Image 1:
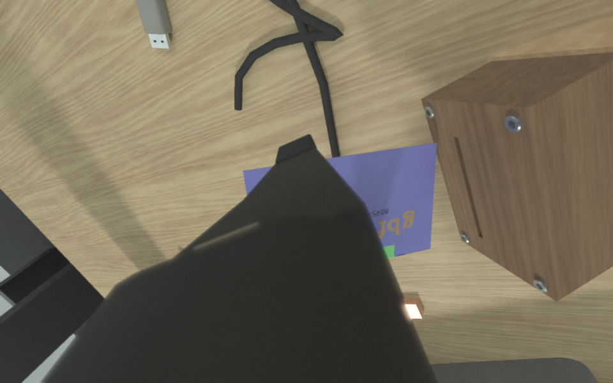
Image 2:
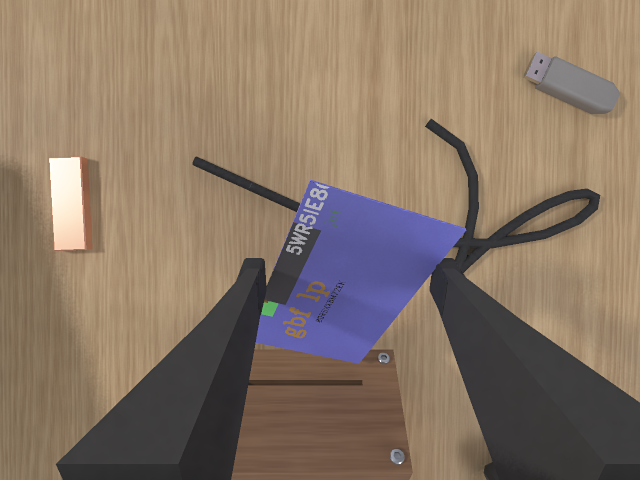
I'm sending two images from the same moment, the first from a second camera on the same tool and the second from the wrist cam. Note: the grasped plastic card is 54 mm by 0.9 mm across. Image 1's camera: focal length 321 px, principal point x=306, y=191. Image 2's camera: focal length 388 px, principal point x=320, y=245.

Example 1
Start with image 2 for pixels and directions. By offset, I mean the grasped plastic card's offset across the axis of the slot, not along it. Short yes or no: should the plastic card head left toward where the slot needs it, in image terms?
Yes
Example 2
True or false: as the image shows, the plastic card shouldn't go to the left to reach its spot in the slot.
False
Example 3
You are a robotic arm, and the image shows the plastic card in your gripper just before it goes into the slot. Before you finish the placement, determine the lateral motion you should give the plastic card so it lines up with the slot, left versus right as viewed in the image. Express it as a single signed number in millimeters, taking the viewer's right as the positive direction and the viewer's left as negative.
-1.6 mm
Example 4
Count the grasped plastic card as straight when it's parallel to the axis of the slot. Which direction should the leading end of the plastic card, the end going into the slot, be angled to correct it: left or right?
right
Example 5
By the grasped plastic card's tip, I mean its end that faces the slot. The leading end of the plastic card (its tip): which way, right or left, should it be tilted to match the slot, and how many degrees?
Right, 20°
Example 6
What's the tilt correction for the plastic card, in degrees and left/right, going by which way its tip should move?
20° right
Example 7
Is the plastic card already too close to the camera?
No
